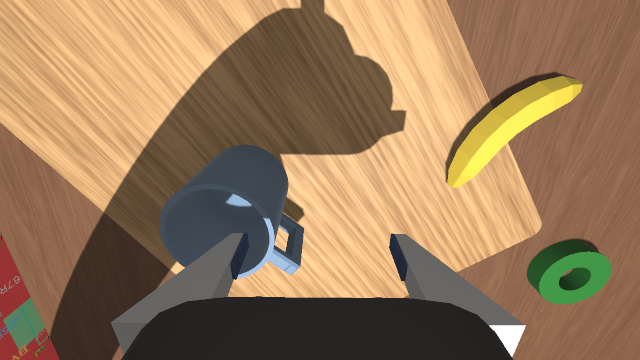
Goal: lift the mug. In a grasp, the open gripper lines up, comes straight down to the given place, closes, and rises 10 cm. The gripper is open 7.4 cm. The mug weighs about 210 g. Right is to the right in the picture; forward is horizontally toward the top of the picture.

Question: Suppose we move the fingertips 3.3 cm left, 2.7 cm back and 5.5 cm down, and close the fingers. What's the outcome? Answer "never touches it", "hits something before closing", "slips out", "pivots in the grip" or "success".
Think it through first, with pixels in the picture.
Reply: Open fingertips: (226, 225) and (325, 226)
Their height above the table: 7.0 cm
Way in: clear.
The fingers overlap it by 1.8 cm from their tips.
Width at the pads: 0.4 cm
Once gripped, the pads press on it head-on.
Weight: about 210 g
Center of mass: (243, 205), 3.2 cm horizontally from the middle of where it's gripped
The pads can hold that.
Answer: success

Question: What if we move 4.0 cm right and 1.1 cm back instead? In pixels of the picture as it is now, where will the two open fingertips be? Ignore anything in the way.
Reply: (324, 255) and (462, 256)

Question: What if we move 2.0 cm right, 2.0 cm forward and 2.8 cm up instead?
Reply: (276, 239) and (460, 240)

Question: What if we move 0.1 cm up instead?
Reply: (248, 240) and (390, 241)

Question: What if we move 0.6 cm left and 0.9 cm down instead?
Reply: (241, 229) and (375, 230)
